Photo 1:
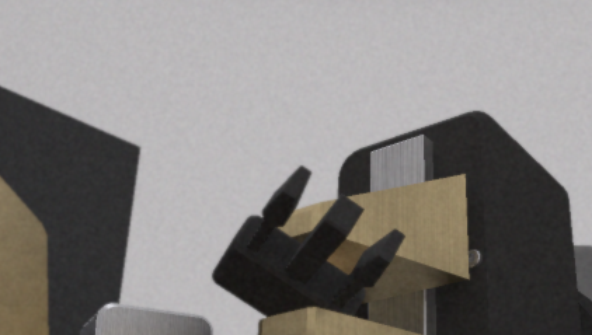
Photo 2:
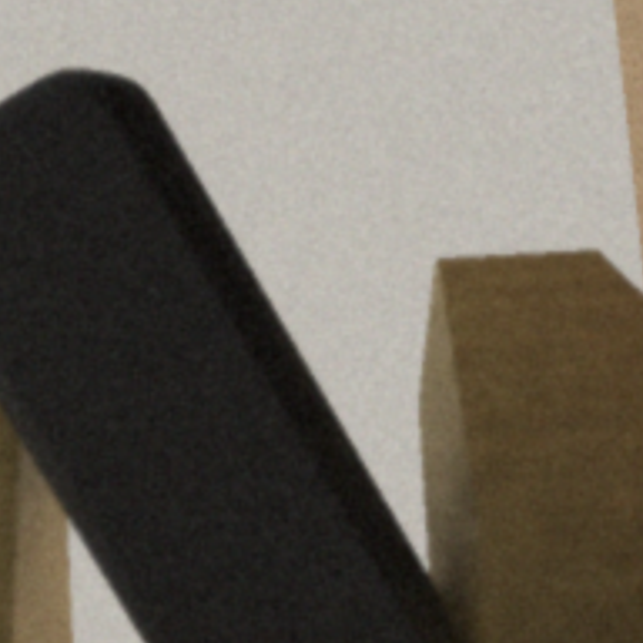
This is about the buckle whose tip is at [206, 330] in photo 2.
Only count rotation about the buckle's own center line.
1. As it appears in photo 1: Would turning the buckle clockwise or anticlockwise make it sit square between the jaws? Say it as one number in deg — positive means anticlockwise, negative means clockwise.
+27
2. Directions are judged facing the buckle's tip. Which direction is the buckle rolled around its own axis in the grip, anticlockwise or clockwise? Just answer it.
clockwise
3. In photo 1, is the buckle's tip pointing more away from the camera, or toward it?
toward
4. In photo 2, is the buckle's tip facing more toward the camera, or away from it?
away
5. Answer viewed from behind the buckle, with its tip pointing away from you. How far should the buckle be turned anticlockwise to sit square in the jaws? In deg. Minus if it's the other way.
-27
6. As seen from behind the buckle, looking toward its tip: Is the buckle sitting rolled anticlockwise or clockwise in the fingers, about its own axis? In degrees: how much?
anticlockwise, 27°
